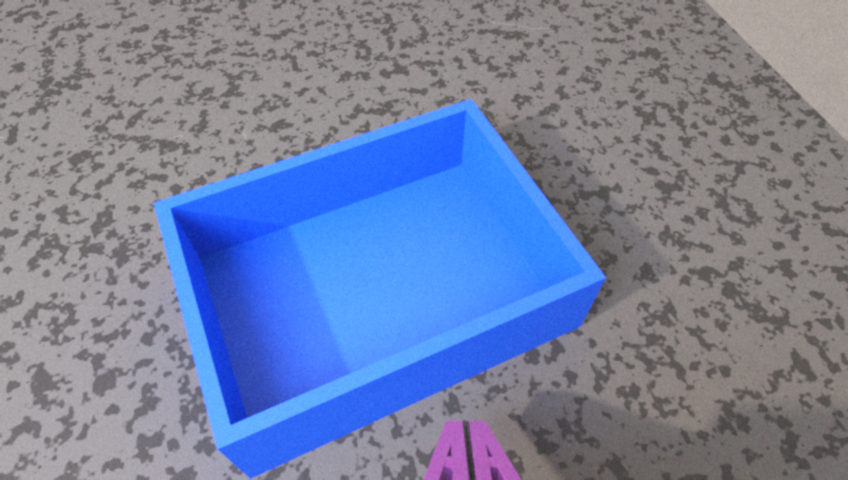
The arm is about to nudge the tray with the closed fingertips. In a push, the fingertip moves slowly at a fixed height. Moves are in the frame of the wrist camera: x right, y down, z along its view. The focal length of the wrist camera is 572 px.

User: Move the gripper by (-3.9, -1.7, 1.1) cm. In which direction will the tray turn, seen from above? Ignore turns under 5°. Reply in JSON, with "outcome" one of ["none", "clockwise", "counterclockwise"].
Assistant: {"outcome": "clockwise"}
